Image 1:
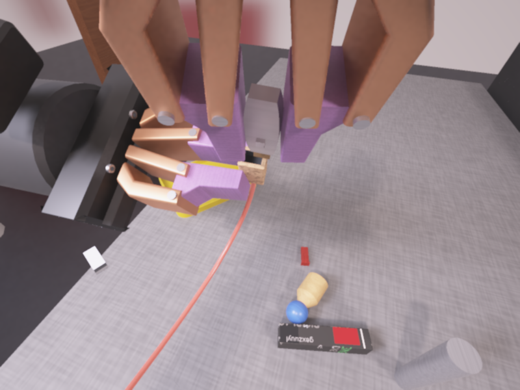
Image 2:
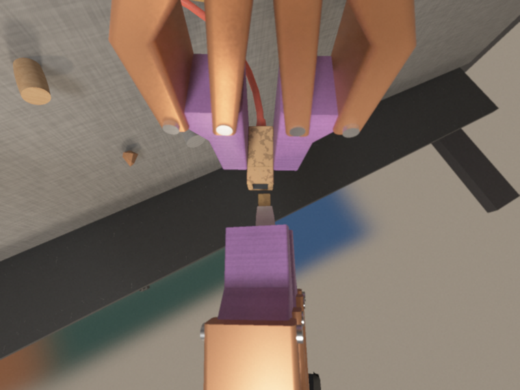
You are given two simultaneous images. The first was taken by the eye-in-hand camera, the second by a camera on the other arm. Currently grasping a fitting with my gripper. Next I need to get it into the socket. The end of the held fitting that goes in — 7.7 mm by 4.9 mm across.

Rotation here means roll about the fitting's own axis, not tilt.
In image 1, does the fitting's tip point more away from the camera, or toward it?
Away
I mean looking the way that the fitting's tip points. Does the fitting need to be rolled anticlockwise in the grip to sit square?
Yes
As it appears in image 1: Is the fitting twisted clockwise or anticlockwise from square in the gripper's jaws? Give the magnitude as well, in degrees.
Clockwise, 11 degrees
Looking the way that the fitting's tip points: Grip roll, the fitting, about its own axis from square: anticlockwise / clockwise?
Clockwise
